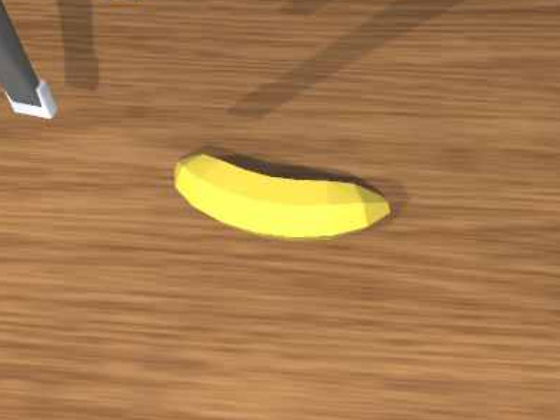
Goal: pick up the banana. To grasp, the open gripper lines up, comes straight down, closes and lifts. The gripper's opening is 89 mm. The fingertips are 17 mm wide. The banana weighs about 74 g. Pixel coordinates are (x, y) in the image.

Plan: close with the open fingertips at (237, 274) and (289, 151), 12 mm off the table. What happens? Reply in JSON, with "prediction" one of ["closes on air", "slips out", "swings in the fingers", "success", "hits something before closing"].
{"prediction": "success"}
